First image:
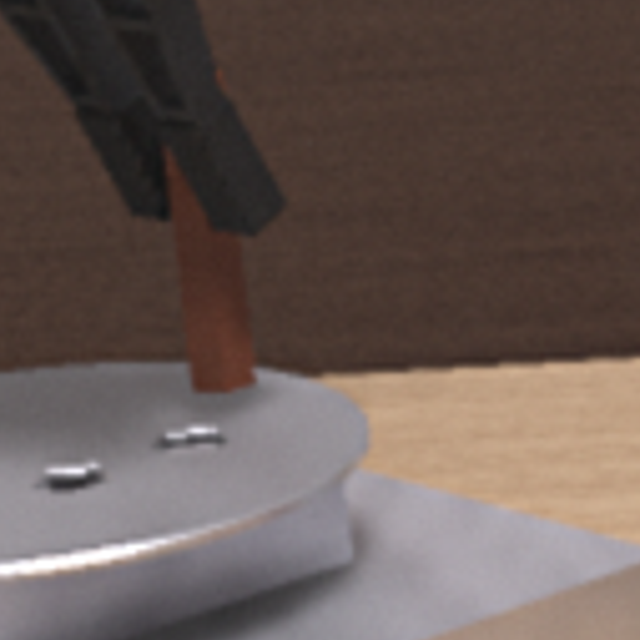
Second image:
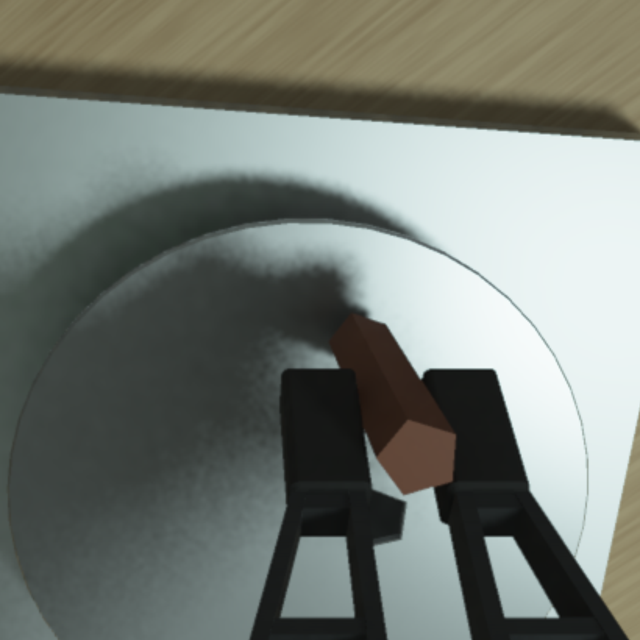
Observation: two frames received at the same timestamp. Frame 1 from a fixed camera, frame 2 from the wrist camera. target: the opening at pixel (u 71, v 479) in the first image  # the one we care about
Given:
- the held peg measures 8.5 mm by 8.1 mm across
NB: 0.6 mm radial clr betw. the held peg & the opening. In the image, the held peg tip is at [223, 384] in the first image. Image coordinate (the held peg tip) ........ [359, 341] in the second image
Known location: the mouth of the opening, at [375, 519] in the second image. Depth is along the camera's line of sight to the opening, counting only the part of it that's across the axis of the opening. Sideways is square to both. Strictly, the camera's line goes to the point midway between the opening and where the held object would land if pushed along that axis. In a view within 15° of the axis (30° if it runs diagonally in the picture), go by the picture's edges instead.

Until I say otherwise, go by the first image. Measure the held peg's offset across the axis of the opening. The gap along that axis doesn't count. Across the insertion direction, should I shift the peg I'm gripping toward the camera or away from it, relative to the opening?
I should shift it toward the camera.
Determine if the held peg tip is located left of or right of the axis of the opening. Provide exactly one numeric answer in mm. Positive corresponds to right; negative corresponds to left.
+20.9
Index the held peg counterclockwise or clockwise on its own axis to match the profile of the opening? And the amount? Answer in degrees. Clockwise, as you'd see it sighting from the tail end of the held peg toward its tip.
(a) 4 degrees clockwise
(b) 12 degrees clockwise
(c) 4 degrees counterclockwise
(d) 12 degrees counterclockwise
a
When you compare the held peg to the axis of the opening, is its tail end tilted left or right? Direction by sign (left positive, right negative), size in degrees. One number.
0
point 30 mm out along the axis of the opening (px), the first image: [43, 249]
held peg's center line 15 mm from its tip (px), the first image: [210, 273]
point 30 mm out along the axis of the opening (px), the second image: [413, 627]
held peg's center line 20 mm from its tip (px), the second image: [383, 388]
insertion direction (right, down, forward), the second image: [0.00, -0.29, 0.96]
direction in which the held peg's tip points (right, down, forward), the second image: [-0.01, -0.29, 0.96]
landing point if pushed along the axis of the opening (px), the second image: [356, 333]
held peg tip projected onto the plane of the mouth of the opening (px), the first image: [226, 412]
